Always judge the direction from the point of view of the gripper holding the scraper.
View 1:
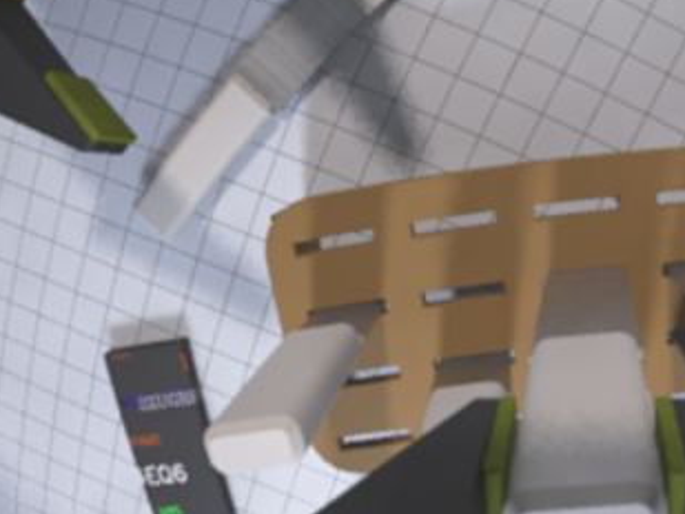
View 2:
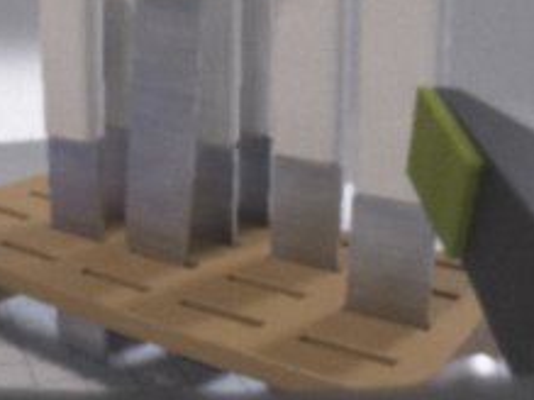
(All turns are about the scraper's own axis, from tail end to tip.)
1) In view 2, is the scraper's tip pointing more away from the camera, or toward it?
Away
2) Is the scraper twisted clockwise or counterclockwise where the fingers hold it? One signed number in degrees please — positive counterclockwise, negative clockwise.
5
